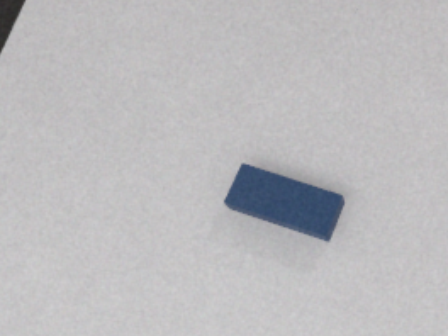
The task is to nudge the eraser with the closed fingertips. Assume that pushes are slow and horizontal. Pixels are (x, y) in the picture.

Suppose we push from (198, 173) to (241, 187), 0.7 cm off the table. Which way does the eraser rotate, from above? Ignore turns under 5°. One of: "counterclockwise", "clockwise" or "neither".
neither
